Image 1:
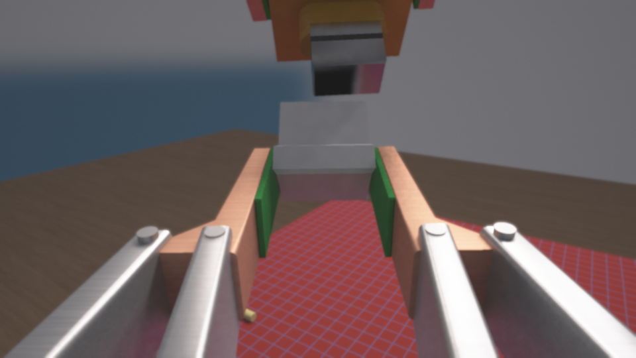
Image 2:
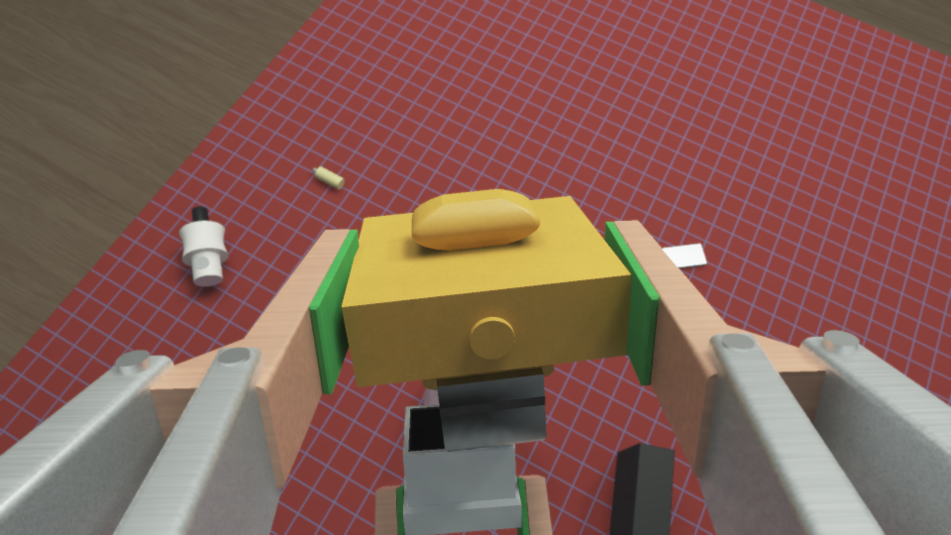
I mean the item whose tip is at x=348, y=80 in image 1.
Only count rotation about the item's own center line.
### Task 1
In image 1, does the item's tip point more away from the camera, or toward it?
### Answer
Toward

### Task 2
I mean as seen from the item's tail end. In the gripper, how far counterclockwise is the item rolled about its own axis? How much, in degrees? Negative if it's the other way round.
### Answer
+5

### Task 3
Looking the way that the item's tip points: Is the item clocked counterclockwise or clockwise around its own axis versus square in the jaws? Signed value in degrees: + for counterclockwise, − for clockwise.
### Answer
+5

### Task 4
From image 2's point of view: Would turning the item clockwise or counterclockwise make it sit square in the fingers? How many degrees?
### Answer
5 degrees clockwise
